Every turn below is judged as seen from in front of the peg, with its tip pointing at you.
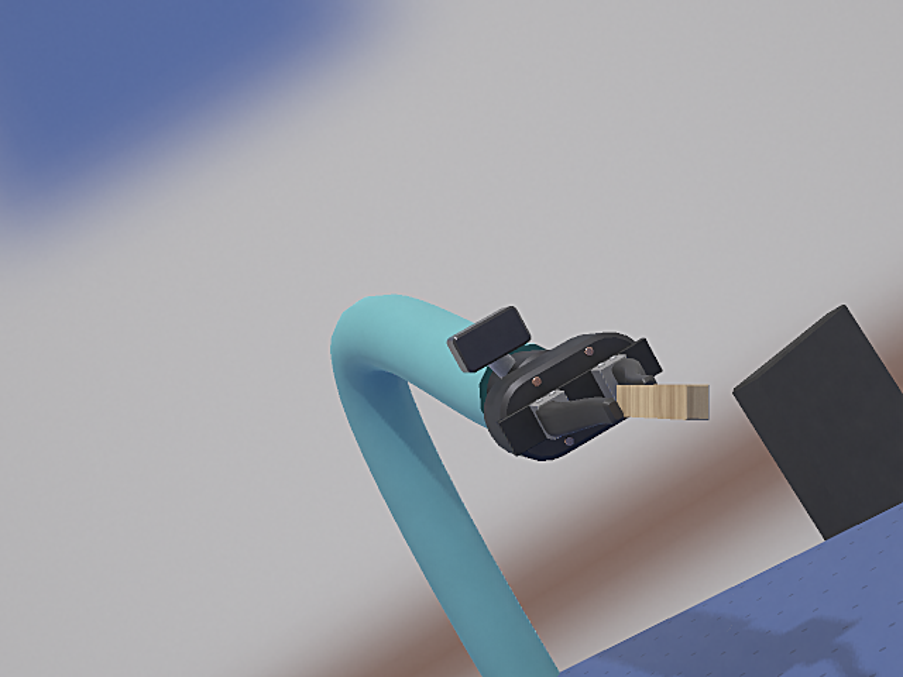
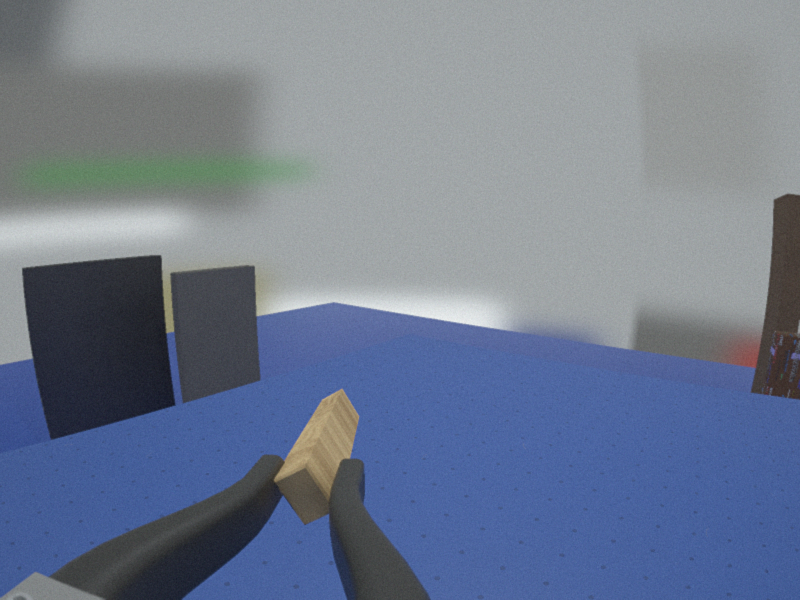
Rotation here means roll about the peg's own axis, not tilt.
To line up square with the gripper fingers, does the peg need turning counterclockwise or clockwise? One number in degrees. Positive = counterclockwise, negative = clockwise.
30
